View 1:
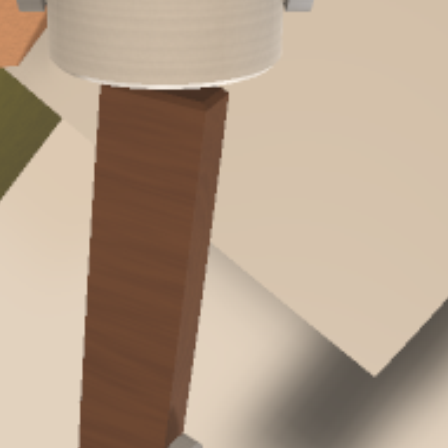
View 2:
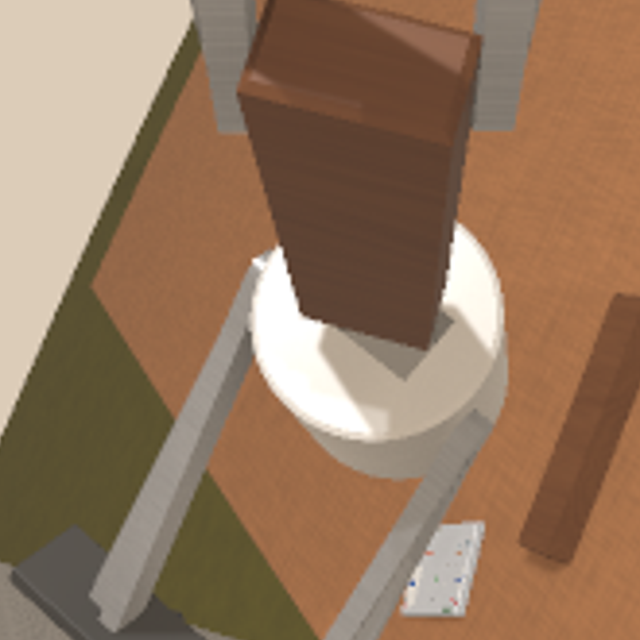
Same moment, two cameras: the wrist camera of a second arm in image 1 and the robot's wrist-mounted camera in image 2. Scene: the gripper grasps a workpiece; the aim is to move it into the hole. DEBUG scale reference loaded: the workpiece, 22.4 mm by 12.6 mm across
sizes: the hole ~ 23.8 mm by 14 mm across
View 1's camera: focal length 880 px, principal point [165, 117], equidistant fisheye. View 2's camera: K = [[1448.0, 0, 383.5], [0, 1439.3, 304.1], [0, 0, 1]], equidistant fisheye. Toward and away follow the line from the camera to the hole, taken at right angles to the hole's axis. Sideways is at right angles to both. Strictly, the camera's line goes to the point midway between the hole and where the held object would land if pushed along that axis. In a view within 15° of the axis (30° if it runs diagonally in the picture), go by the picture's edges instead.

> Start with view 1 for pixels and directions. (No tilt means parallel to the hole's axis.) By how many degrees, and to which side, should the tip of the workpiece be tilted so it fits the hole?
5° to the left

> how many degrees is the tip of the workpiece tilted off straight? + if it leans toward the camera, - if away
+2°

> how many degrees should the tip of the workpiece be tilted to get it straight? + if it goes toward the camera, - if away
-2°

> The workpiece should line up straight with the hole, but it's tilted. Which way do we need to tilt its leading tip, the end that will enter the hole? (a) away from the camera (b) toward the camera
a
